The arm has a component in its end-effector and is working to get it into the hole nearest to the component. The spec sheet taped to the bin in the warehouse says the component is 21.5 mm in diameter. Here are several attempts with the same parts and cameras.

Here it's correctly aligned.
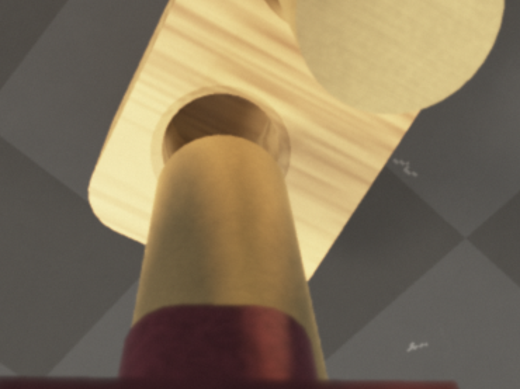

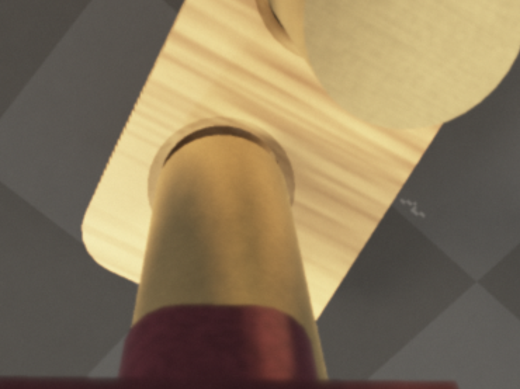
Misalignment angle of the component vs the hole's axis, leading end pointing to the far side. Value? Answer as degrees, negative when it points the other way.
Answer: -4
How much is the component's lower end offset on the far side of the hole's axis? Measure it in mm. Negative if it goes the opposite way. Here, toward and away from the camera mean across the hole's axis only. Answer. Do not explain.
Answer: -2.2

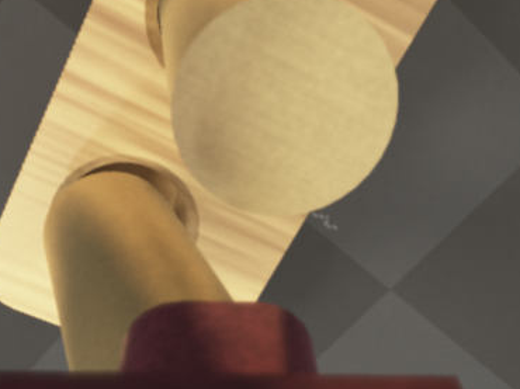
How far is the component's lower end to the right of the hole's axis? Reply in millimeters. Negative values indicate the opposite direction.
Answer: -2.3
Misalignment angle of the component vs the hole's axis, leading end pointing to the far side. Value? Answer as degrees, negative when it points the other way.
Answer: 4
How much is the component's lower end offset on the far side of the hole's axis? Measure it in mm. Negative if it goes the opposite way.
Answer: -1.9

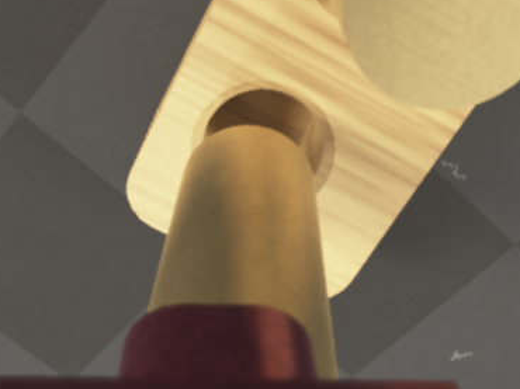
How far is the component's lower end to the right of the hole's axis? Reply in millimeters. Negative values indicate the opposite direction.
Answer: -2.2
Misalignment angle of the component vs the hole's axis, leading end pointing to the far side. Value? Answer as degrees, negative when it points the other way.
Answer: -1
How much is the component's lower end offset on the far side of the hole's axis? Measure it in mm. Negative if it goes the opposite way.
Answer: 0.0
